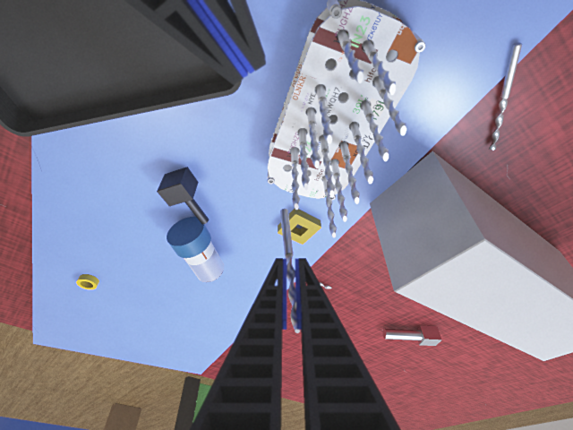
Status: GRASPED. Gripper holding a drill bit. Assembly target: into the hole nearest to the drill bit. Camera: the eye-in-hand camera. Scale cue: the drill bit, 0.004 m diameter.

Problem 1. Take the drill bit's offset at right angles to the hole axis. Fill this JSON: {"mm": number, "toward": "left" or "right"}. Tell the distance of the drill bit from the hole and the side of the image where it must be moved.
{"mm": 2, "toward": "right"}
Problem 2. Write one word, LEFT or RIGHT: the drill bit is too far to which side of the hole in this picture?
LEFT
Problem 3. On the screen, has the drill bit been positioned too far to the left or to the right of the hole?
It has been positioned too far to the left.
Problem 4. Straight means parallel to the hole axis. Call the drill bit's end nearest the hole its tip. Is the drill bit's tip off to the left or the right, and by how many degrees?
The left, 5°
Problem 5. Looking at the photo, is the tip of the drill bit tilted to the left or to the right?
To the left.
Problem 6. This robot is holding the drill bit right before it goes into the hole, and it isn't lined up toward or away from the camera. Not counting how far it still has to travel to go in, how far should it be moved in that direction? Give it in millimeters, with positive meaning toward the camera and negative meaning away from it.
-2 mm
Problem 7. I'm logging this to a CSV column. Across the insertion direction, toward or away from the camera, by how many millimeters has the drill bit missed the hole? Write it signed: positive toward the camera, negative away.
2
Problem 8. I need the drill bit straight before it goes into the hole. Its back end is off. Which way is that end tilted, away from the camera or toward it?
Away from the camera.
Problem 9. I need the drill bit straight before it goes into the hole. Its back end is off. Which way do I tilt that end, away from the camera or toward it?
Toward the camera.
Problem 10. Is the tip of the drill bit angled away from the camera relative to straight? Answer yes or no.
no
